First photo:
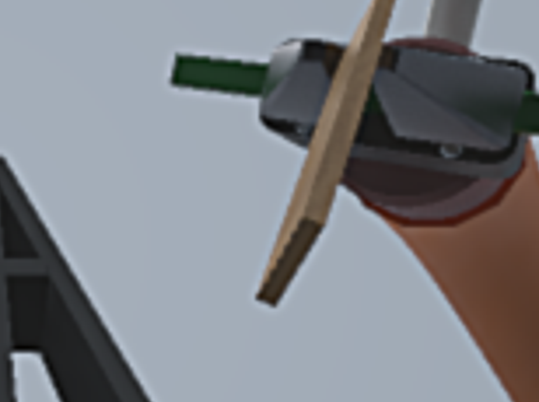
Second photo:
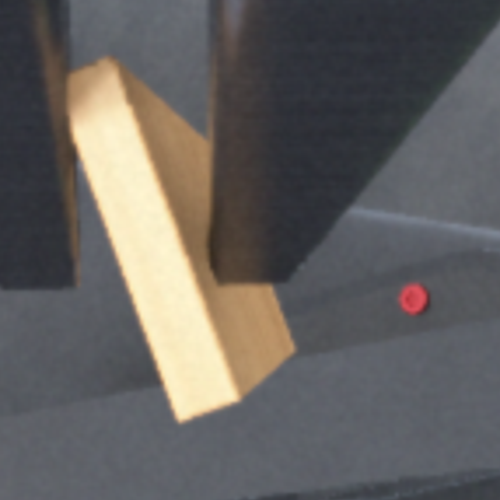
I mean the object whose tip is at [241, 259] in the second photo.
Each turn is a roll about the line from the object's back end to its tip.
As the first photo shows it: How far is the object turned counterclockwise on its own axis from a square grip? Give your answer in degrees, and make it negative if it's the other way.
-19
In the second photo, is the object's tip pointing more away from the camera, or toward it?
away
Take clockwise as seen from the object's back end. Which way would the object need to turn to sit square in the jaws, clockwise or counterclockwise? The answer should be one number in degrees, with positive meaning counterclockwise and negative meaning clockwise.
-19
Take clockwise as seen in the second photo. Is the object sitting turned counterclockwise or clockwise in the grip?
counterclockwise
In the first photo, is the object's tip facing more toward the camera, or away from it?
toward
